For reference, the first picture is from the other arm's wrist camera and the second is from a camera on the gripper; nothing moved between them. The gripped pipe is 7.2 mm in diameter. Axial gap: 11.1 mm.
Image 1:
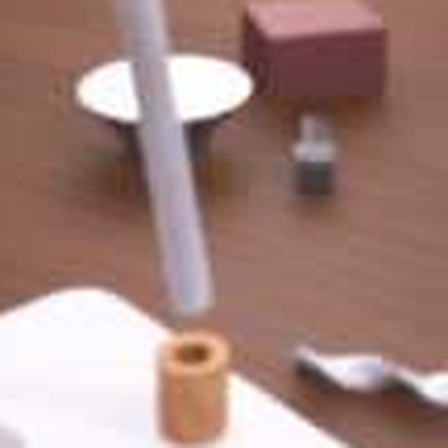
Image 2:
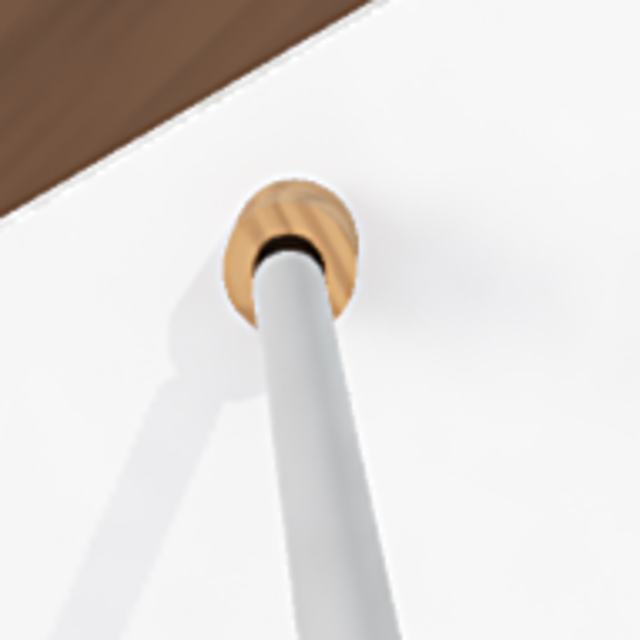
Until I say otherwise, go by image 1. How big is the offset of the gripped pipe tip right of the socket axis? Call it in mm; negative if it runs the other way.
+0.6
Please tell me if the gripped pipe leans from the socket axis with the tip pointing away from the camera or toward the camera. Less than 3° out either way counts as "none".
away
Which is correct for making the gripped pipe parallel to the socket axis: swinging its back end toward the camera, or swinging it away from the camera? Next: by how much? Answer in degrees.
away, 7°
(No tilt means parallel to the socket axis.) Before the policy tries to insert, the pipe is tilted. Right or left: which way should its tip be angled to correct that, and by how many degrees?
Left, 7 degrees
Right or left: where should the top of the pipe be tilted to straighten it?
right
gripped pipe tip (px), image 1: (192, 302)
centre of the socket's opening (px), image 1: (191, 353)
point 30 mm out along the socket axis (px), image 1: (186, 208)
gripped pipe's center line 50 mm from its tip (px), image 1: (148, 60)
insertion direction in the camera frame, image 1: [0.01, 0.93, 0.37]
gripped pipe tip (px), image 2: (289, 287)
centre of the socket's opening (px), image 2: (289, 271)
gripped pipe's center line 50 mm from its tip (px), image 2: (325, 500)
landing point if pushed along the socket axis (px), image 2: (293, 266)
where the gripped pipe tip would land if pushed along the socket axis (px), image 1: (194, 354)
